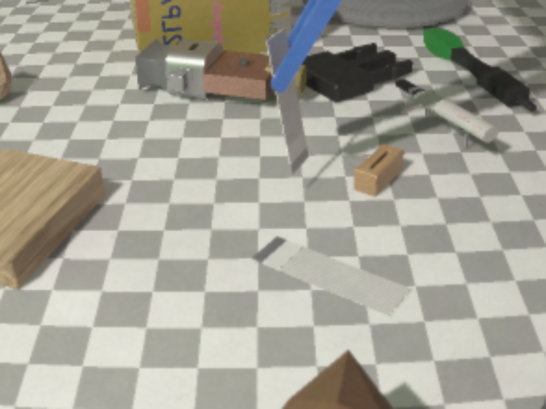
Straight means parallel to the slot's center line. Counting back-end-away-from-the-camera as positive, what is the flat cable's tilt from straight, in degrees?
5 degrees
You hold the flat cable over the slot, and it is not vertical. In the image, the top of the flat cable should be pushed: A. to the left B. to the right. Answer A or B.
B
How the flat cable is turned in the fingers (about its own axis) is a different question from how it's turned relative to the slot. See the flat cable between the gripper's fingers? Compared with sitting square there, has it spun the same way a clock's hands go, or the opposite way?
It has spun the same way as a clock's hands, by 26°.
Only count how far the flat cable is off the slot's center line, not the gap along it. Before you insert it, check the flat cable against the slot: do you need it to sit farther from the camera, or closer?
Farther
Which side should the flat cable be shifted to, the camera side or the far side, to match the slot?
The far side, 6.8 mm.
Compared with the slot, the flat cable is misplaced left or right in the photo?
Left
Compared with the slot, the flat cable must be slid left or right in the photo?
Right
